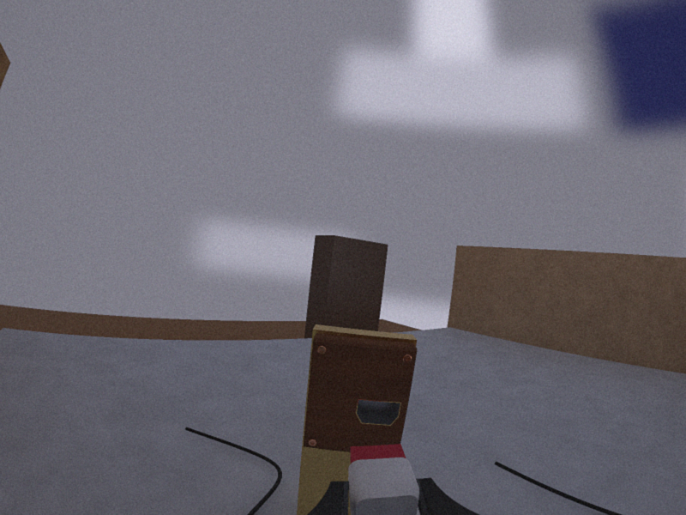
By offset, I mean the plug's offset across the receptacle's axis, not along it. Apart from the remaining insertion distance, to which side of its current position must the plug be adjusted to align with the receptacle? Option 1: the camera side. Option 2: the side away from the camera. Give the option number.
1
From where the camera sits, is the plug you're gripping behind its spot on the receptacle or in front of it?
Behind
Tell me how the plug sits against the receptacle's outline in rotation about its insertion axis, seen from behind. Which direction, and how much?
Counterclockwise, 7 degrees
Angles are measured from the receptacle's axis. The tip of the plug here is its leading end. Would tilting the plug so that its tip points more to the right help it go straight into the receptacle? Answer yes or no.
yes
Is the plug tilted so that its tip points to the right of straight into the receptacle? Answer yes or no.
no
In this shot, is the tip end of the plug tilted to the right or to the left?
It's tilted to the left.
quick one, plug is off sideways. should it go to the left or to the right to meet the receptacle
to the right
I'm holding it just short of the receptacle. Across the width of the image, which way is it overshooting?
To the left.
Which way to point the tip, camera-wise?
Away from the camera.
